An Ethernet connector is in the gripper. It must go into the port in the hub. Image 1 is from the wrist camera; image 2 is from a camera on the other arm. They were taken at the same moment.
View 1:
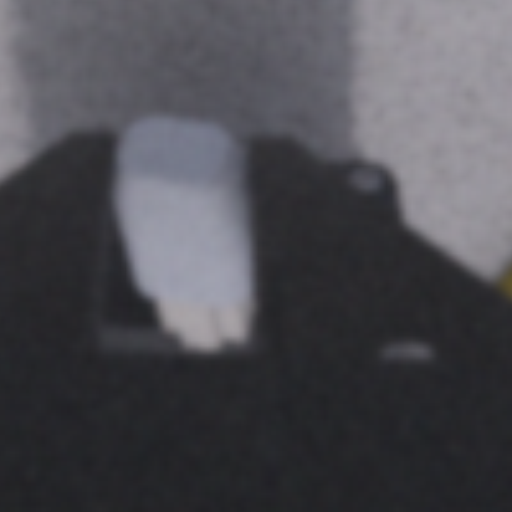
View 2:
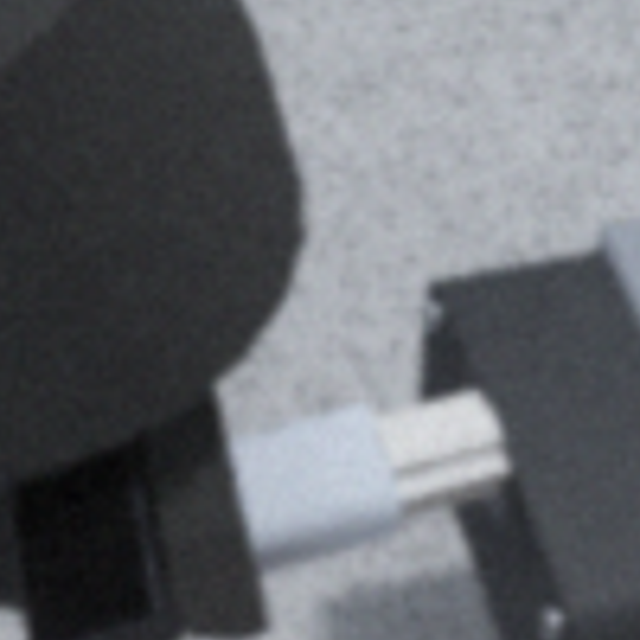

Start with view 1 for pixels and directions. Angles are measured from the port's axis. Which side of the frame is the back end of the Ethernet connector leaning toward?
Left

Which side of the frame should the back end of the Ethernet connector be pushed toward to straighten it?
Right

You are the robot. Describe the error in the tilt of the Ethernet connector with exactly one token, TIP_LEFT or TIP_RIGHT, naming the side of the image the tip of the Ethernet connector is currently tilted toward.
TIP_RIGHT

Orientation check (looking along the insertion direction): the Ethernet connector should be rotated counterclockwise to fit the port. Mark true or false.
True

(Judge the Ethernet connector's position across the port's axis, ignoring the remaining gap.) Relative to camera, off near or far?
Near

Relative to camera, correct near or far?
Far
